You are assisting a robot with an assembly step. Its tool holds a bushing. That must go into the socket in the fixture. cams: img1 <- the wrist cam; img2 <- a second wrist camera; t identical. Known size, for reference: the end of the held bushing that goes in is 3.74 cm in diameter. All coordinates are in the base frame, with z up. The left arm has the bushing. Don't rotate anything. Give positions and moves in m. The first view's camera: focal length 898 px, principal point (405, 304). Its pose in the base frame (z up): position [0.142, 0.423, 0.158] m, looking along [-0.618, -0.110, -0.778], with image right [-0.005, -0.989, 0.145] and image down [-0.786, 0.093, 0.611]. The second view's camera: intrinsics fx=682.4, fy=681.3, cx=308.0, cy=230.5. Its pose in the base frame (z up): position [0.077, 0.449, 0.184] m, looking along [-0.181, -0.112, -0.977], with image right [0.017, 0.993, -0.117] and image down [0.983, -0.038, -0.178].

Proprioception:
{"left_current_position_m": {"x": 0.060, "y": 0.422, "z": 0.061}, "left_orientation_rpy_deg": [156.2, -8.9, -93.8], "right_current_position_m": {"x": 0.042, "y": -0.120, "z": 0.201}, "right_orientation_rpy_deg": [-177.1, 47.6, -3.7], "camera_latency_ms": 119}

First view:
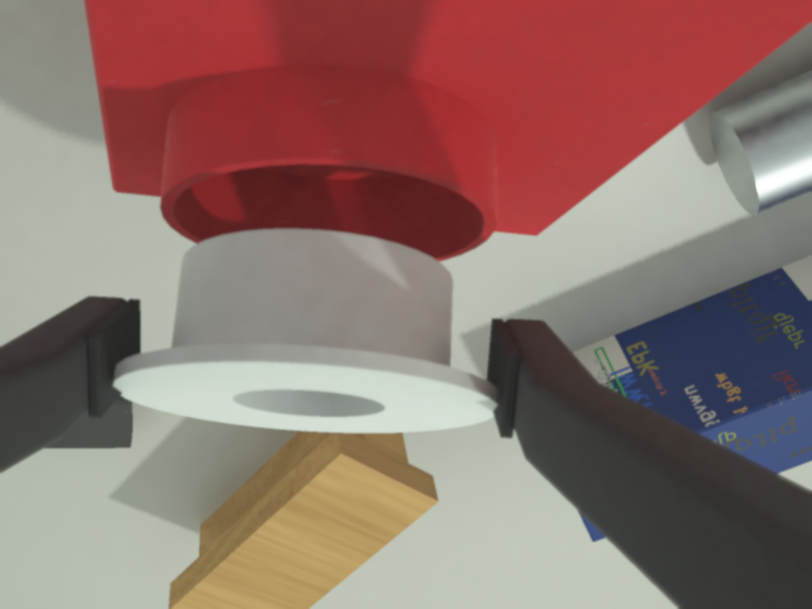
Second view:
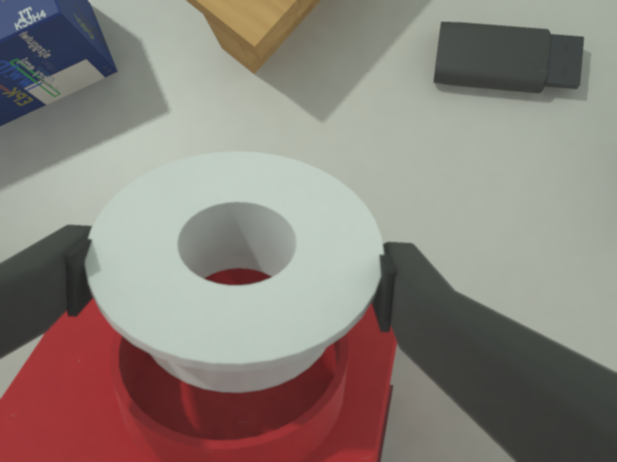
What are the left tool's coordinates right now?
{"x": 0.060, "y": 0.422, "z": 0.061}
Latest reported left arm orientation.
[156.2, -8.9, -93.8]
